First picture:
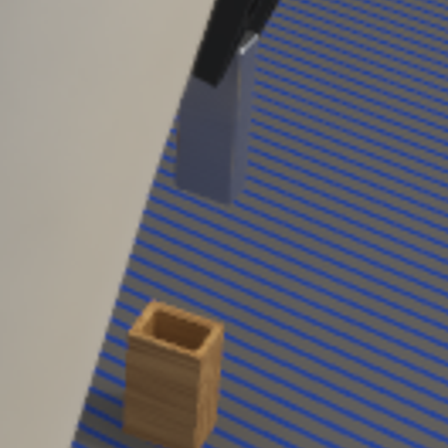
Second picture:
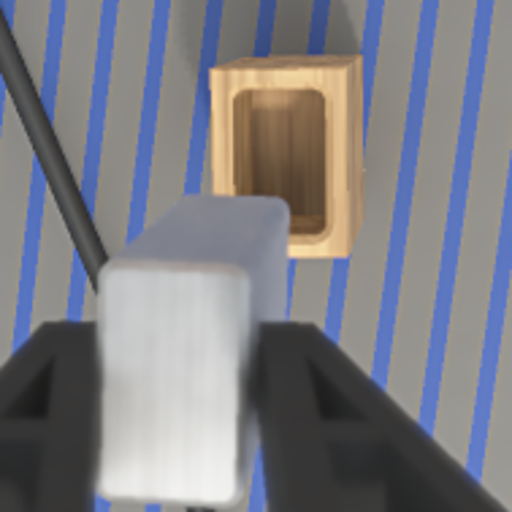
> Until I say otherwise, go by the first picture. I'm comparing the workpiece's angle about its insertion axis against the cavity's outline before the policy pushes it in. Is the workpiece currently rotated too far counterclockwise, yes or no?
No.

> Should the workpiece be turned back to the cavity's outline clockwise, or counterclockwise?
counterclockwise

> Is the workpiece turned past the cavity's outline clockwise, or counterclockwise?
clockwise

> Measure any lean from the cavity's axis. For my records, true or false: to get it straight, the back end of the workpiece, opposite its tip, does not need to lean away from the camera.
True

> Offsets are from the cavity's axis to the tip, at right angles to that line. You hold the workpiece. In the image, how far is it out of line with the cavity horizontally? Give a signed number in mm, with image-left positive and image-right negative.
-8 mm

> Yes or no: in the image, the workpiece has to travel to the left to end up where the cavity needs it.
Yes

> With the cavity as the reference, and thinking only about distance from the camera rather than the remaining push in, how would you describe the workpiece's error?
Closer to the camera than the target

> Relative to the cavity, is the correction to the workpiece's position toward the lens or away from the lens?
Away from the lens

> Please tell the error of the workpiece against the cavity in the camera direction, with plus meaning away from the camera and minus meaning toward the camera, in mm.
-3 mm
